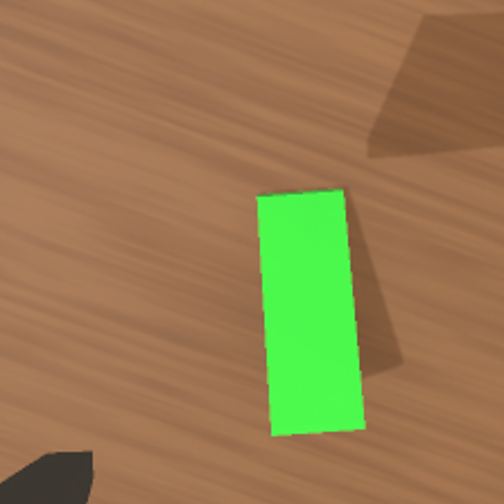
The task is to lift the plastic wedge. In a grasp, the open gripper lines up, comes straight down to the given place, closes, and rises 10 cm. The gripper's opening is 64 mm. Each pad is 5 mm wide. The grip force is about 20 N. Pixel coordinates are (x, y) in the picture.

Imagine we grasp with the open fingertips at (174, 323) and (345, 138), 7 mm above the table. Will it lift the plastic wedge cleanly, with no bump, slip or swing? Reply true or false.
false
